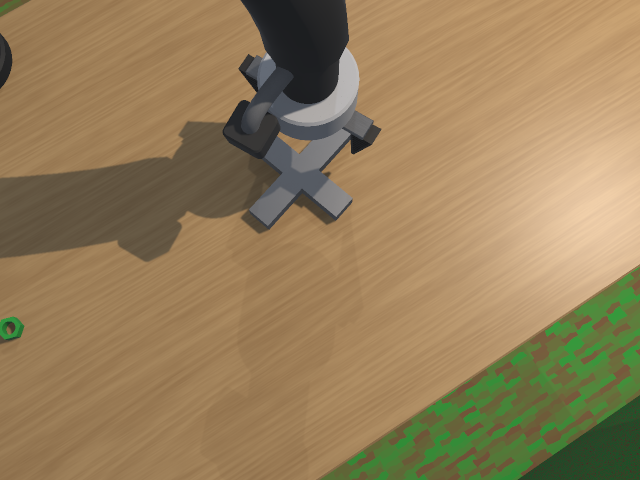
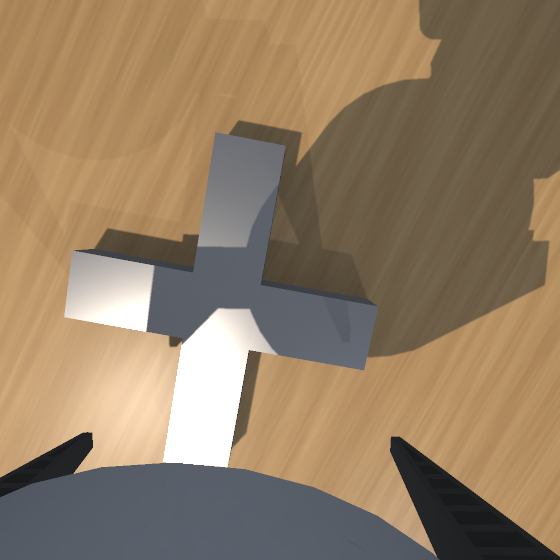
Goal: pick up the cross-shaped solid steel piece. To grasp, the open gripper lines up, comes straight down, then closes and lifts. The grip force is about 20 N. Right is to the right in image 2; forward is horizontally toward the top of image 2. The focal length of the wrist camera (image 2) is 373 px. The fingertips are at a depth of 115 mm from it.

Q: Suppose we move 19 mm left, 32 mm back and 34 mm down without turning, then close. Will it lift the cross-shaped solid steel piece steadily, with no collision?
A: No

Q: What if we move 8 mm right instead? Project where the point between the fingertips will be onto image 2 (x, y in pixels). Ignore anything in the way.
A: (268, 441)

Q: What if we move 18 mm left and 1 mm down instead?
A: (185, 440)

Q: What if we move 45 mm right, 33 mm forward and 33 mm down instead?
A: (366, 314)

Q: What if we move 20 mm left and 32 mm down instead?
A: (197, 397)
